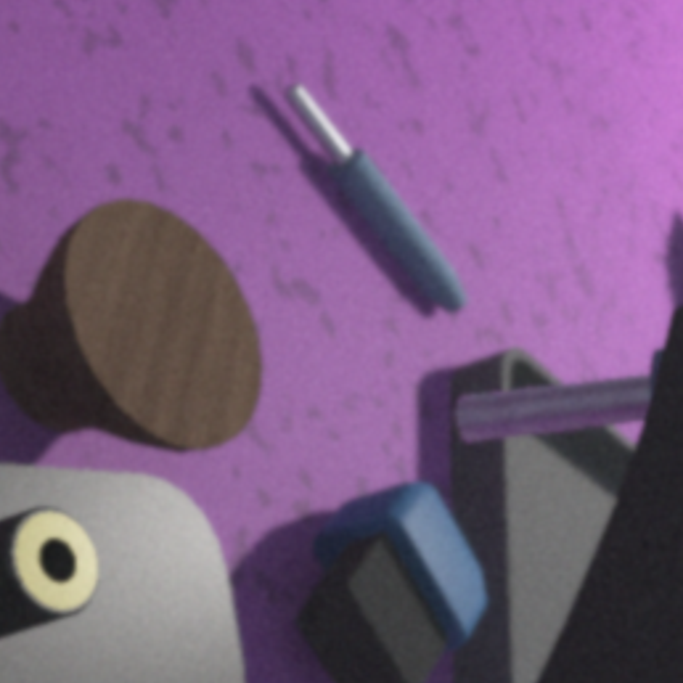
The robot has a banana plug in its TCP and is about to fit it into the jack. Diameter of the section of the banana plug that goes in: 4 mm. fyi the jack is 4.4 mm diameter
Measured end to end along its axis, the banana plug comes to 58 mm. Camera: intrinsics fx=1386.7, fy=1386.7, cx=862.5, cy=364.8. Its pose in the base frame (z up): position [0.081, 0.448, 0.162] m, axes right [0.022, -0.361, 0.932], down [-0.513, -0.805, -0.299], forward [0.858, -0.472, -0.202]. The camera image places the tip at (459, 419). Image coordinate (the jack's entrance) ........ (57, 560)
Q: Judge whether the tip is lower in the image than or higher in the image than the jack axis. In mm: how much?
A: 0.6 mm higher
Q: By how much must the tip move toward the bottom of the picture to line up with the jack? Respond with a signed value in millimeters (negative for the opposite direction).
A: 0.6
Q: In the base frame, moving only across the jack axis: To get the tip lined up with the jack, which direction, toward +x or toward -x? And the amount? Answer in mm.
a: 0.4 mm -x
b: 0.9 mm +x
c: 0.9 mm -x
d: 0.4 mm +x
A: c
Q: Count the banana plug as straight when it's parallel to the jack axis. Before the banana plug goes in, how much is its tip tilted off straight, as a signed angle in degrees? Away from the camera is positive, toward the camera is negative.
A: -7°
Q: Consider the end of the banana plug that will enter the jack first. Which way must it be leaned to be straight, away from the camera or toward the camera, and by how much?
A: Away from the camera, 7°
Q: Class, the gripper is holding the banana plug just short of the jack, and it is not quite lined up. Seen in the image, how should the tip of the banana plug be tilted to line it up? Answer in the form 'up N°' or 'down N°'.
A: down 11°
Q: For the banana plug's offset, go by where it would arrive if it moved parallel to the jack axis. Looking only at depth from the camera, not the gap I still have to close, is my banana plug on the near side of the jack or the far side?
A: It's on the far side.
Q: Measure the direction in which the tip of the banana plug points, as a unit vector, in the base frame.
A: [-0.01, 0.23, -0.97]
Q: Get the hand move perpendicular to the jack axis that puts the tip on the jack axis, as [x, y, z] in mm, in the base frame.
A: [-0.9, -0.2, 0.0]
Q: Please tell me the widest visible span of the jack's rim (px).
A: 48
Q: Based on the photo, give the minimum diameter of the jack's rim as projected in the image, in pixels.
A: 37
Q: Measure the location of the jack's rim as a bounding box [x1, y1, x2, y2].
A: [37, 537, 76, 583]
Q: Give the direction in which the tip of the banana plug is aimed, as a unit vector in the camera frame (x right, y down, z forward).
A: [-0.99, 0.12, 0.08]
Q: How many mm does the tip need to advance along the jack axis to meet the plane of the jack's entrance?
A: 42.5 mm
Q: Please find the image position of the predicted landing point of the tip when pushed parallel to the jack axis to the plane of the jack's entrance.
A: (60, 552)
